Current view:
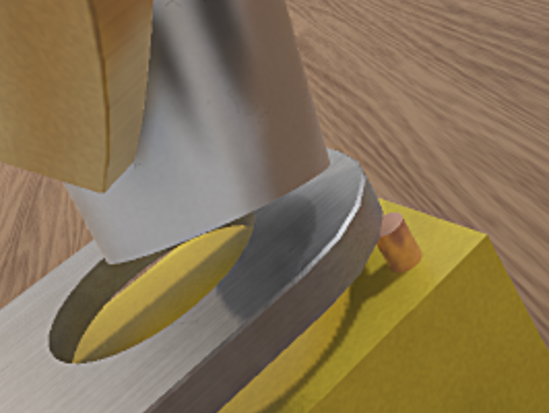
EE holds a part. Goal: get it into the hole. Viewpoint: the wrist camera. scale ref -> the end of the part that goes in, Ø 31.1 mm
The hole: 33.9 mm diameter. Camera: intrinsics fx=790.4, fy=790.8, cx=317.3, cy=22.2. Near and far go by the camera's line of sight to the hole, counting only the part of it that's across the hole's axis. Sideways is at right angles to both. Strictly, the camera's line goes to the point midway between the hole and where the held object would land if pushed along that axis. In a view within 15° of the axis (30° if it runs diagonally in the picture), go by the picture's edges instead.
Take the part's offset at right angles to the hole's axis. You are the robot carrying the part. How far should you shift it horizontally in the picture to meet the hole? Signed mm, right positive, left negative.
-12 mm
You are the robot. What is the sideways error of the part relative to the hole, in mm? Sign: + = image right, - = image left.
+12 mm
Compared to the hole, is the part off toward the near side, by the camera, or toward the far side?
Toward the near side, 14 mm.
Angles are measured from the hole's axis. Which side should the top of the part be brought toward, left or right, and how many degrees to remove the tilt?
Left, 11°
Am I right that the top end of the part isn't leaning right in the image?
No
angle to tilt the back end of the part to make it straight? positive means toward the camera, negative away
+16°
